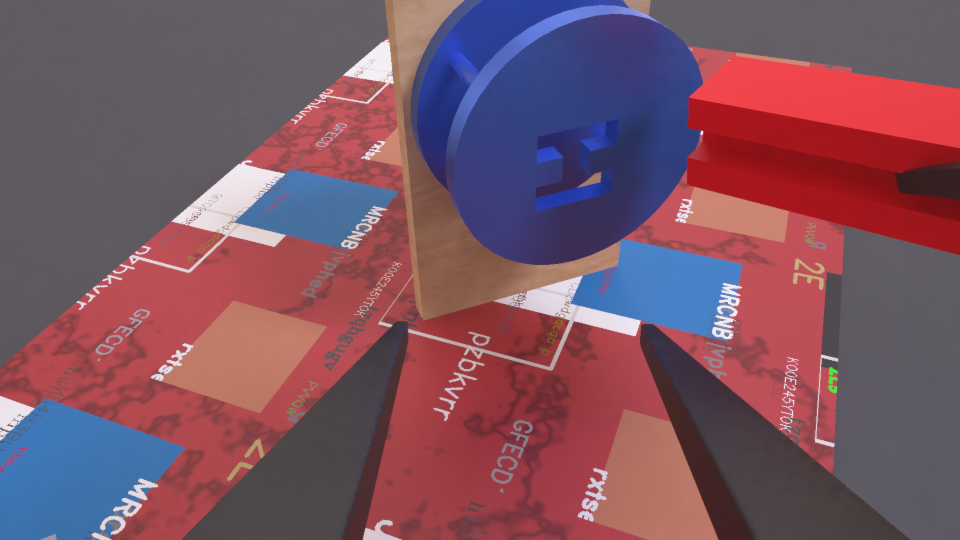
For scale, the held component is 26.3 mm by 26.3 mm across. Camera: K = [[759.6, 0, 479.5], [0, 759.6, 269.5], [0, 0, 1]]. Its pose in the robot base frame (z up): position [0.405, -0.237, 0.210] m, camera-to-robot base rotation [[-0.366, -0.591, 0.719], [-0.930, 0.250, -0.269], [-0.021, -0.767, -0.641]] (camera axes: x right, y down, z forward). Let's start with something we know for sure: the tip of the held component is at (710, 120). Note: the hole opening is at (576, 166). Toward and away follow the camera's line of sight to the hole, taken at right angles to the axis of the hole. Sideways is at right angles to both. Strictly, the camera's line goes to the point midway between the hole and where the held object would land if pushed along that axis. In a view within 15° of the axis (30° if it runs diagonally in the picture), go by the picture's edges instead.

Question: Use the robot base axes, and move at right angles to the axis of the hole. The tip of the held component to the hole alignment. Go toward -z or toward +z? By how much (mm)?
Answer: -z, 21.5 mm

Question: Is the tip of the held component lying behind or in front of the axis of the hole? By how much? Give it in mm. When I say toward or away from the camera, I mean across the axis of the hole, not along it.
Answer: behind, 3.8 mm

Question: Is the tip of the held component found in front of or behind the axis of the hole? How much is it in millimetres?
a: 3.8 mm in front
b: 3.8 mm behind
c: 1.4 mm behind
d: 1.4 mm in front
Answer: b

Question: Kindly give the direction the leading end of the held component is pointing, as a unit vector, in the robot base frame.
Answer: [0.87, 0.49, -0.12]

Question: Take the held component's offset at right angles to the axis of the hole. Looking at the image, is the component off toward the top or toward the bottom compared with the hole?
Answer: It's off toward the top of the image.

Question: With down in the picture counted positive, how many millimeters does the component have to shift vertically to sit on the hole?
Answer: 34.6 mm

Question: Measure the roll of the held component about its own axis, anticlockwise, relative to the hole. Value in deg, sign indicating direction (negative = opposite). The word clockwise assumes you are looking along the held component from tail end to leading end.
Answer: 5

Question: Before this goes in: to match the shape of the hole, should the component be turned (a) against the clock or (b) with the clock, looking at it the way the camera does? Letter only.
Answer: b

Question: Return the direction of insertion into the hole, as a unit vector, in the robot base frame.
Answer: [1.00, 0.00, 0.00]

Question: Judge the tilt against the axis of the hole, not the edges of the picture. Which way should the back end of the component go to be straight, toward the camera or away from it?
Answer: Toward the camera, by 16°.

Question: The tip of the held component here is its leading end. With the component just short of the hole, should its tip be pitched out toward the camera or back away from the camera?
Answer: Back away from the camera

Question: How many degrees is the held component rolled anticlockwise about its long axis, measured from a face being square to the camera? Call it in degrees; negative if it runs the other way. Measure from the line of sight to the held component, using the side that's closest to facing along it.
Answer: 31

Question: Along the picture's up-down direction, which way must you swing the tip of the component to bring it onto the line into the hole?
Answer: Upward

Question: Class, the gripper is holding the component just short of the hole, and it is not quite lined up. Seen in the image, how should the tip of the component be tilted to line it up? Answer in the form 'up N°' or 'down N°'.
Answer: up 25°

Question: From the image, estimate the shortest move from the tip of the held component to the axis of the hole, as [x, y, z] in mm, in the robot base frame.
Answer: [0.0, 27.4, -21.5]
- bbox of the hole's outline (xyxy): [535, 120, 617, 209]
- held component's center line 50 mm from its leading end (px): (909, 160)
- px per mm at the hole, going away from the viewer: 2.4

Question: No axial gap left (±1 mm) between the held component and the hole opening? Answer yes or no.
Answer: no
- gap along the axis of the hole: 23.7 mm
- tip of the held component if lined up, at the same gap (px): (614, 207)
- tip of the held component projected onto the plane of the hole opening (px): (663, 84)
